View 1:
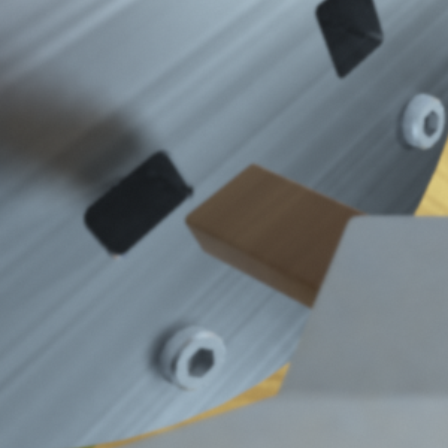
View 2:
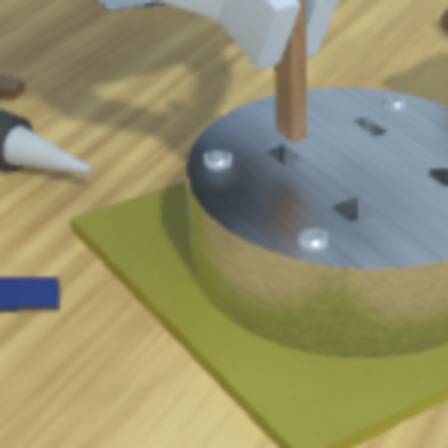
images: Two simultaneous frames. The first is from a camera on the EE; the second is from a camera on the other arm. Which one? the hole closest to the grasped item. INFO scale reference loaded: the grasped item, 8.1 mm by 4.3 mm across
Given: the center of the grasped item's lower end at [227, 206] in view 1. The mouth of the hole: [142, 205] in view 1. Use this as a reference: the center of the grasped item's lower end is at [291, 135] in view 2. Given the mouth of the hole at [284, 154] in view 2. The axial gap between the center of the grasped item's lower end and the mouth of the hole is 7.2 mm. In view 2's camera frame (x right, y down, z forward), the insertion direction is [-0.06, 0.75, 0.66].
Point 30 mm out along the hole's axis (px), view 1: [417, 325]
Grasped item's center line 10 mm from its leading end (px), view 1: [310, 247]
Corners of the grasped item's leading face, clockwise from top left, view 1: [185, 217], [250, 165], [265, 196], [204, 247]
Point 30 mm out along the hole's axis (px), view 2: [285, 43]
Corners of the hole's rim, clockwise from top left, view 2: [264, 149], [282, 143], [303, 159], [285, 165]
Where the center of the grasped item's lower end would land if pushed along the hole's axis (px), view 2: [290, 160]
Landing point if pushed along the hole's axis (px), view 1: [170, 182]

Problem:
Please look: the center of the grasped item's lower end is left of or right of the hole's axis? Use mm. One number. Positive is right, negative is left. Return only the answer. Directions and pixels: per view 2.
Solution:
+1.8

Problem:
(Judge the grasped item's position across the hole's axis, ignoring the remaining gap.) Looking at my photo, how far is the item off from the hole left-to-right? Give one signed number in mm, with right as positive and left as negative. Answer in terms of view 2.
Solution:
+1.8 mm

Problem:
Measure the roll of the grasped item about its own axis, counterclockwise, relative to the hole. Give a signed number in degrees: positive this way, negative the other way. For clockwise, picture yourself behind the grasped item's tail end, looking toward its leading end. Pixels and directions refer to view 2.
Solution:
-1

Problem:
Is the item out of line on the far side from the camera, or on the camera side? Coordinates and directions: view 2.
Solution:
On the camera side, 2.8 mm.

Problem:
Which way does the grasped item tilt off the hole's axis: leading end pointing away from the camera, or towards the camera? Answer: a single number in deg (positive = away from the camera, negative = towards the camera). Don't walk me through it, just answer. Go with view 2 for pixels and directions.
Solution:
-2

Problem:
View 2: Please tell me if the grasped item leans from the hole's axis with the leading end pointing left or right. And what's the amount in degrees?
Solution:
2° right

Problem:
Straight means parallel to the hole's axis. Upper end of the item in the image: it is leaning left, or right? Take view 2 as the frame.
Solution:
left
